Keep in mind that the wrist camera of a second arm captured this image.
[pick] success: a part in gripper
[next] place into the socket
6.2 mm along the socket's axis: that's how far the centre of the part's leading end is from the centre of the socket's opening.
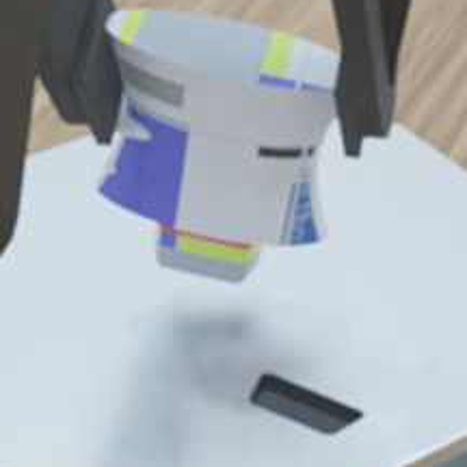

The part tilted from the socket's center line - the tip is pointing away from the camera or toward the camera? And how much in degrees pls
Away, 5 deg
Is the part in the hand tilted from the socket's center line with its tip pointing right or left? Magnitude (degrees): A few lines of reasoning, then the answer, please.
Tip at [202, 263]
30 mm back along its center line: [226, 105]
If it were straight, that would be at [192, 93]
The difference has a component of 34.4 px right
At about 6.96 px/mm, that's 34.4 / 6.96 = 4.9 mm
Its back end leans asin(4.9 / 30) = 9° that way, so its tip points left
Answer: Left, 9 deg
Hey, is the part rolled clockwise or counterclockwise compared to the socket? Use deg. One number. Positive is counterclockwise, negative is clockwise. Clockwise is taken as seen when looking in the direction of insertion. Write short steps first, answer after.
Across its tip, its midline runs from [153, 252] to [251, 274]
Matched to the socket, that would run from [162, 240] to [243, 286]
So it's rolled about 24° counterclockwise
Answer: 24
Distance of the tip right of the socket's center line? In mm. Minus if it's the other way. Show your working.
Tip at [202, 263], socket at [302, 405]
Gap along the axis ≈ 6.2 mm
Pushed straight in, it lands at [204, 295]
Its miss has a component of 92.7 px left
Scale that way ≈ 6.51 px/mm
Offset = 92.7 / 6.51 = 14.2 mm
Answer: -14.2
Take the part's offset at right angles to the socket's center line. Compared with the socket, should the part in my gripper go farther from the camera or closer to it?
It should go closer to the camera.
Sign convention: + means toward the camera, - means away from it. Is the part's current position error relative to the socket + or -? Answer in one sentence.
The error is -.
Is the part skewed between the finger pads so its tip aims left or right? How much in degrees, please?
Left, 13 deg
